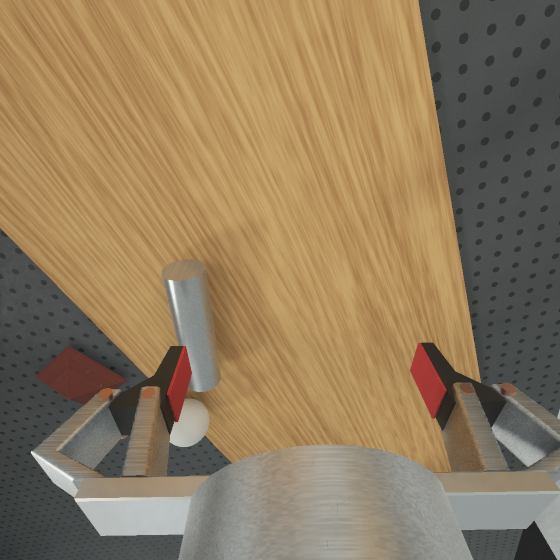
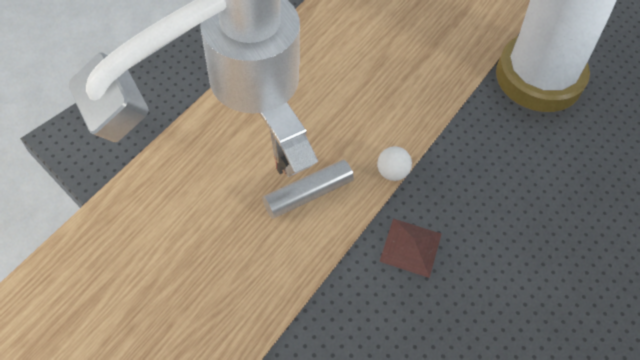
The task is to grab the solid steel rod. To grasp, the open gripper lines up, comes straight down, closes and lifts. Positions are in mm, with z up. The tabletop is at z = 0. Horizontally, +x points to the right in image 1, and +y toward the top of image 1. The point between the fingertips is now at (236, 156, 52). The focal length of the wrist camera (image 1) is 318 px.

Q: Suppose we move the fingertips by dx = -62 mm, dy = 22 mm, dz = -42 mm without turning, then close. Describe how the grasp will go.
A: It's held firmly, and lifts cleanly.

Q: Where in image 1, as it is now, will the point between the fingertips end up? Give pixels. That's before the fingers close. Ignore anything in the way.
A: (178, 268)
